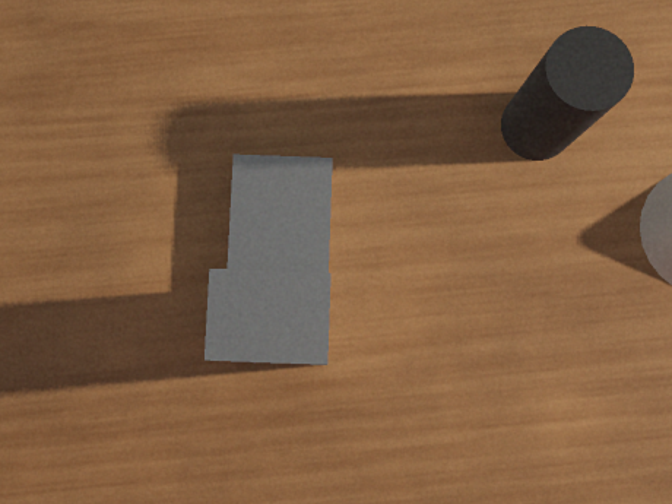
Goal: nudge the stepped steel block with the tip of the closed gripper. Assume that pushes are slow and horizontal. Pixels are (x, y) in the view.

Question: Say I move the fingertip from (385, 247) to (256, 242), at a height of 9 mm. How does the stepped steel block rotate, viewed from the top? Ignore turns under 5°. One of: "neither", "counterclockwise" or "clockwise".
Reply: counterclockwise
